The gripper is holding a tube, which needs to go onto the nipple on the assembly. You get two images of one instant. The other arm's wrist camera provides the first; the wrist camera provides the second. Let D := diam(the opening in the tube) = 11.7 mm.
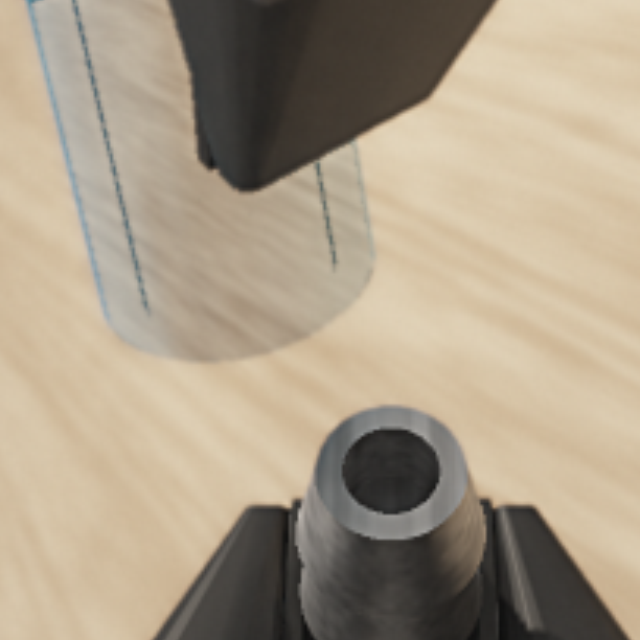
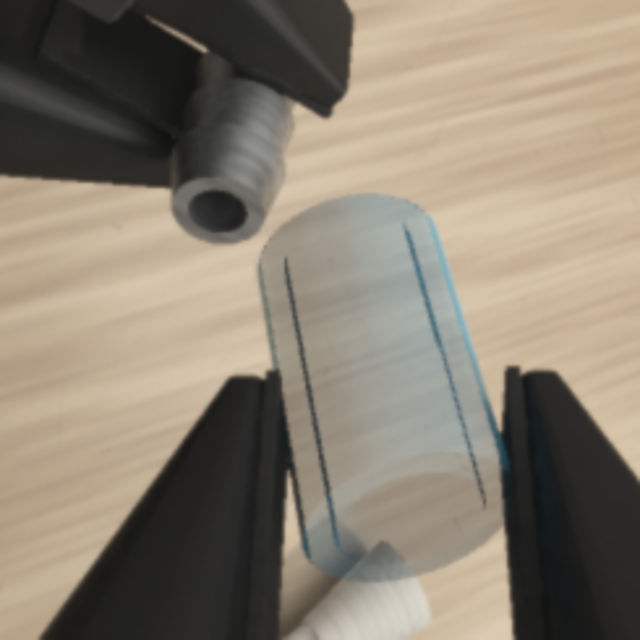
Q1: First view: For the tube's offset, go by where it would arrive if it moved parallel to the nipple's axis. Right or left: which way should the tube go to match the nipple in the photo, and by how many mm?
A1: Right, 8.3 mm

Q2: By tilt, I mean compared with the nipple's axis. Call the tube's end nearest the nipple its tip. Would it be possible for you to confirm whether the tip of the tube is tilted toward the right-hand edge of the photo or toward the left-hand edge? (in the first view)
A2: It is tilted toward the right-hand edge.

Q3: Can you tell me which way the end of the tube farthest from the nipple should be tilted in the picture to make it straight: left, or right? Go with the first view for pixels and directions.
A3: Right

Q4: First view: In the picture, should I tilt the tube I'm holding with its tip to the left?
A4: Yes

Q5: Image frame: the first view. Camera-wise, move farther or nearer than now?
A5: Nearer

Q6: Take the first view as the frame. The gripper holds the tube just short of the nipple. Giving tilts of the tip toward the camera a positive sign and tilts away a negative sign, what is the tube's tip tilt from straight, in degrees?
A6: +15°

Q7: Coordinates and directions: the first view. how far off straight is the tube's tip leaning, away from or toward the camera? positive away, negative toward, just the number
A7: -15°

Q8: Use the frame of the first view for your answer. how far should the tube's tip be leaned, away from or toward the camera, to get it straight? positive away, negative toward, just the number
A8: +15°
